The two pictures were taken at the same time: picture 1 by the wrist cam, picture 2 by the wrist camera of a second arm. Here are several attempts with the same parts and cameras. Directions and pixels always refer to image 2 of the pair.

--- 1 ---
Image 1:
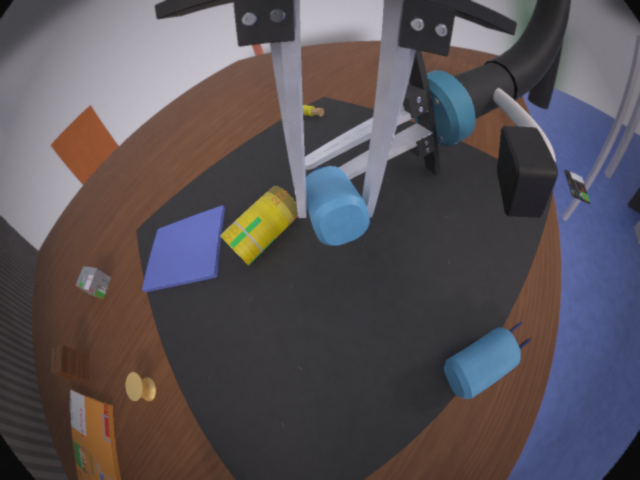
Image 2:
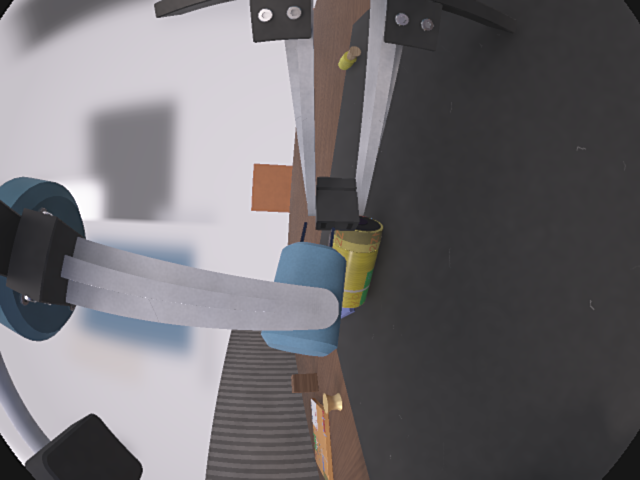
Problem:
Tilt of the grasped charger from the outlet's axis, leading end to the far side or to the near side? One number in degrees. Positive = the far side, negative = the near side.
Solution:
15.0

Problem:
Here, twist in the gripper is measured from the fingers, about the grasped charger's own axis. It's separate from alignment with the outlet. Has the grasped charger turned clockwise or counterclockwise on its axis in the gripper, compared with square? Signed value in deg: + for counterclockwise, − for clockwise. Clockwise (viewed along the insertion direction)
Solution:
18.2

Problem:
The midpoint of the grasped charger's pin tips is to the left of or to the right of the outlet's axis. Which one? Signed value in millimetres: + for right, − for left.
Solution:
-8.3

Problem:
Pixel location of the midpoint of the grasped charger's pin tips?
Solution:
[318, 228]

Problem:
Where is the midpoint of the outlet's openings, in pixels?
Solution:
[336, 226]

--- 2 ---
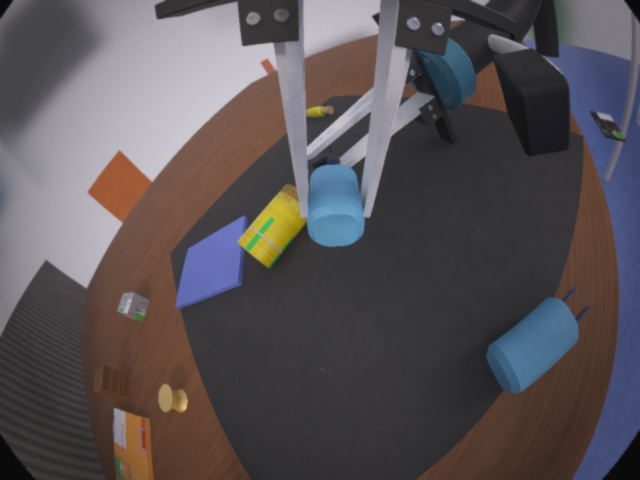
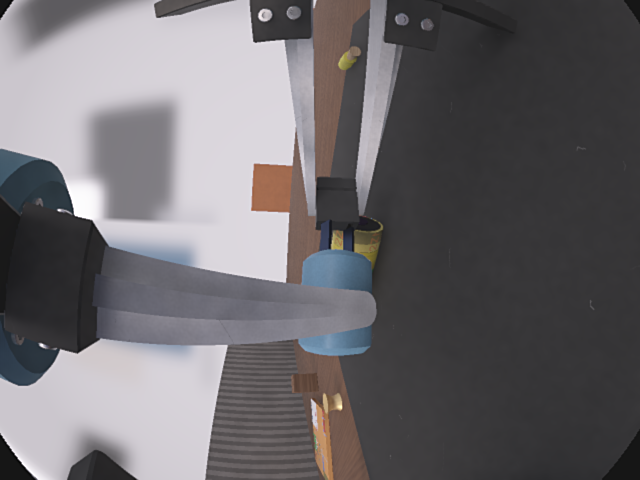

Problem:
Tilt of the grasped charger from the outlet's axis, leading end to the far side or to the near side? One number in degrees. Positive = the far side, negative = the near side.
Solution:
1.0

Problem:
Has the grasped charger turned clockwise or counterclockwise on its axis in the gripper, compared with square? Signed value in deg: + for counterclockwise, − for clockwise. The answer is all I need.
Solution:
4.8

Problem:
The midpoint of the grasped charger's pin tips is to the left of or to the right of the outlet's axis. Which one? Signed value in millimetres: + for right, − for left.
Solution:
0.6

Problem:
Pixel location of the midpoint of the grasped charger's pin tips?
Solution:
[337, 225]

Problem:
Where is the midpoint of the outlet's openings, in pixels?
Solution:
[336, 226]

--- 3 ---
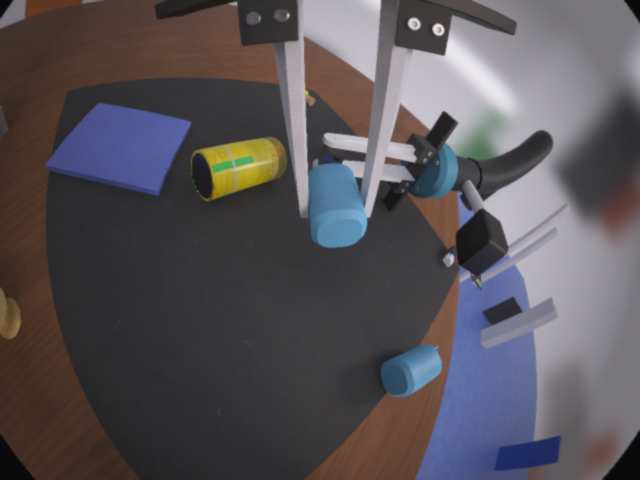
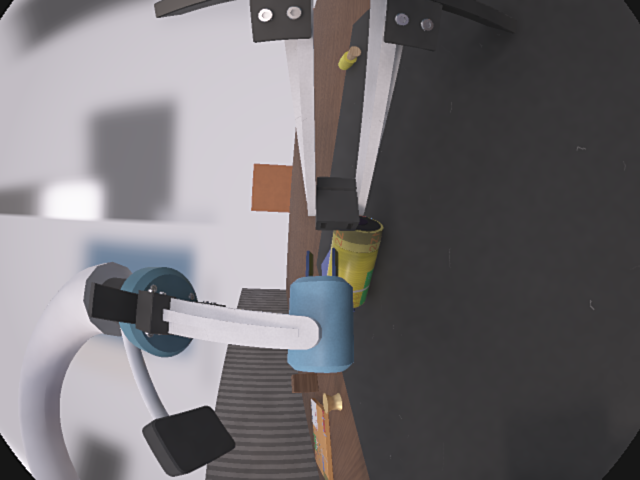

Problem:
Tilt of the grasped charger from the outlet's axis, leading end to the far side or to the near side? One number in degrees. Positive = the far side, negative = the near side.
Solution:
4.3

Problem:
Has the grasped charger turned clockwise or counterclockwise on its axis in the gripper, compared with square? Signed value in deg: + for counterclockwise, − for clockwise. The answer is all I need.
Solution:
0.0

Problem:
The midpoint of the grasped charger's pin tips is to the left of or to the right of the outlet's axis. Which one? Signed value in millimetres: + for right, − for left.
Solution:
-7.0

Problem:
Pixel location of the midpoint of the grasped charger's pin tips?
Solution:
[322, 250]

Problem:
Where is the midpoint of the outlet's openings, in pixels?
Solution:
[336, 226]
